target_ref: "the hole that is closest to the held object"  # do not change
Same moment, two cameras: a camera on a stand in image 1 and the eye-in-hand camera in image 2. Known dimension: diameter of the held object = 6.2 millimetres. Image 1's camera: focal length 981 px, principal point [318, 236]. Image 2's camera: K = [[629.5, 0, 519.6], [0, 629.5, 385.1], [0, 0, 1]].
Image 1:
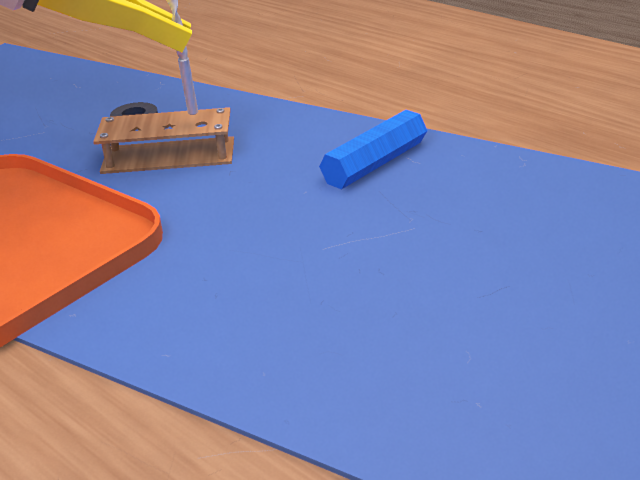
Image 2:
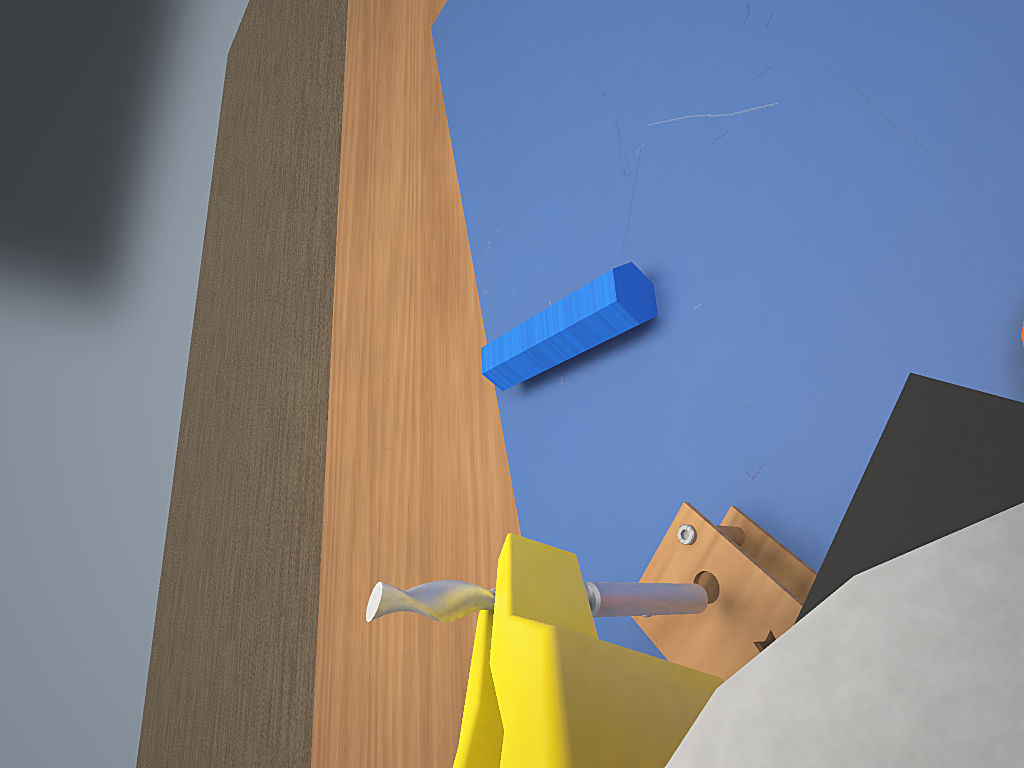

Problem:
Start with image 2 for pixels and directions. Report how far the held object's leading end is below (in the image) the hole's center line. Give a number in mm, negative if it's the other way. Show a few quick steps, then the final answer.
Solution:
Leading end at [697, 598], hole at [706, 587]
Gap along the axis ≈ 7.8 mm
Pushed straight in, it lands at [718, 597]
Its miss has a component of 10.6 px down in the image
Scale that way ≈ 4.71 px/mm
Offset = 10.6 / 4.71 = 2.3 mm
Answer: 2.3

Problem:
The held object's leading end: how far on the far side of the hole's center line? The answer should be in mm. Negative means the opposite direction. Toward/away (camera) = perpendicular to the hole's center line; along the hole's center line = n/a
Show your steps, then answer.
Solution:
Image 2: leading end at [697, 598], hole at [706, 587]
Image 1: leading end at [193, 113], hole at [201, 124]
Let g be the gap along the axis, d the offset away from image 2's camera, and s the offset downward in image 2
s ≈ 2.3 mm
In image 2 it looks 2.2 mm out along the axis: 0.59 g + 0.81 d - 0.01 s = 2.2
In image 1 it looks 7.1 mm out along the axis: 0.91 g + 0.25 d + 0.34 s = 7.1
Solving: g = 7.7 mm, d = -2.9 mm
Answer: -2.9

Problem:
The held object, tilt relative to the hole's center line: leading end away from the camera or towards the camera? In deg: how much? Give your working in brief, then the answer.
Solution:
If it were straight, the held object would be seen about 37° from end-on
It's seen about 34° from end-on
Its tail end leans 37 - 34 = 3° towards the camera, so its leading end points away from the camera
Answer: Away, 3°

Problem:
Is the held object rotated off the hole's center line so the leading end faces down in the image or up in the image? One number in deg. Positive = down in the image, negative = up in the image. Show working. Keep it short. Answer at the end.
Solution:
Leading end at [697, 598]
50 mm back along its center line: [523, 600]
If it were straight, that would be at [513, 610]
The difference has a component of 9.3 px up in the image
At about 6.32 px/mm, that's 9.3 / 6.32 = 1.5 mm
Its tail end leans asin(1.5 / 50) = 2° that way, so its leading end points down in the image
Answer: 2

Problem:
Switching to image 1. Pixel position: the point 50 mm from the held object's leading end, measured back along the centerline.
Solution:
[178, 33]

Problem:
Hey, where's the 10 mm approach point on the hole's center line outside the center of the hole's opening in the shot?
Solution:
[199, 108]

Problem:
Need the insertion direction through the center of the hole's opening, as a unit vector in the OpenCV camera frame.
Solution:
[0.07, 0.85, 0.53]

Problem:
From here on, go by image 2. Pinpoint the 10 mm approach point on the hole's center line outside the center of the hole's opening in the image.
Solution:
[678, 588]

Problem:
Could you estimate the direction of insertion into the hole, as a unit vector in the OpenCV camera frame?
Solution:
[0.79, 0.16, 0.59]

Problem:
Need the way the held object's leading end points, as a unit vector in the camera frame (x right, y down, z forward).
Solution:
[0.75, 0.21, 0.62]

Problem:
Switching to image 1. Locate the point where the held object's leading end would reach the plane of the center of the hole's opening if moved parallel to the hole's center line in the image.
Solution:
[195, 125]
